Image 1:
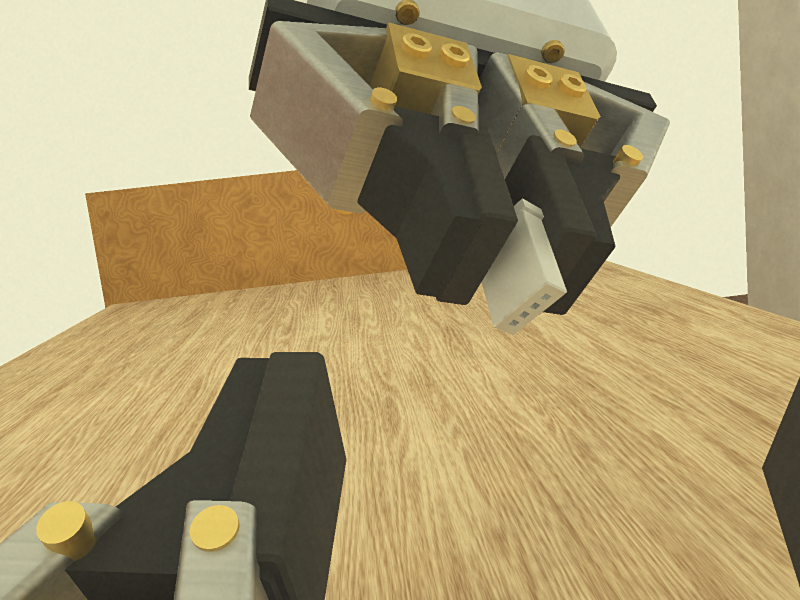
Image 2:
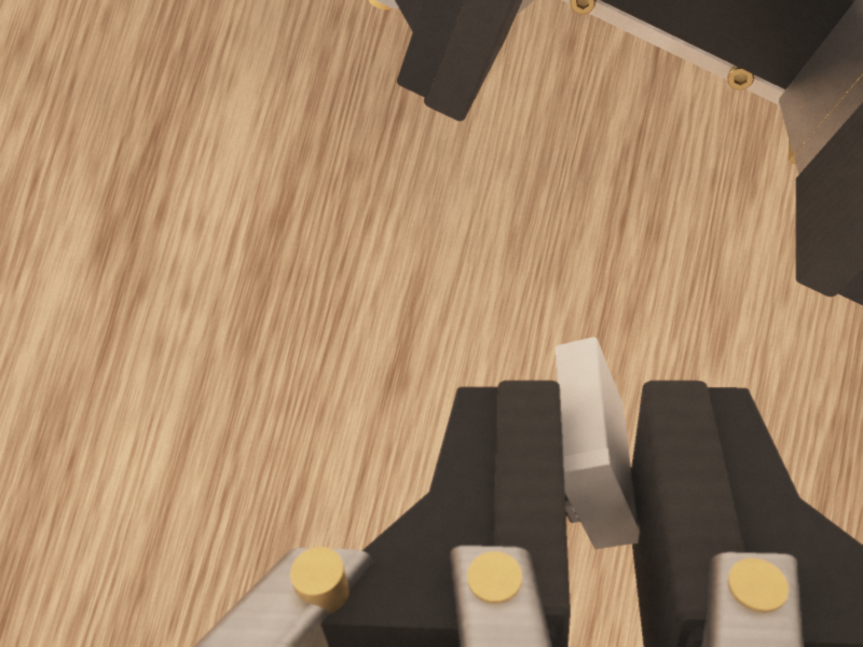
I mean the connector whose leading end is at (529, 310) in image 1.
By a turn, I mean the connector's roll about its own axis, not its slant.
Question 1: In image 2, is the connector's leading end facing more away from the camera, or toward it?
Away

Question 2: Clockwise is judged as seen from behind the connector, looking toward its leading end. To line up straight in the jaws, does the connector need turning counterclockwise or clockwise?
Clockwise

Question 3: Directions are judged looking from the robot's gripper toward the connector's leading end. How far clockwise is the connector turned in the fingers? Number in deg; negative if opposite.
-19

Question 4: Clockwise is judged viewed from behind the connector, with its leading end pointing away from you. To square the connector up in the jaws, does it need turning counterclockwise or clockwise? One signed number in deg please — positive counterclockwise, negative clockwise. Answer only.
-19
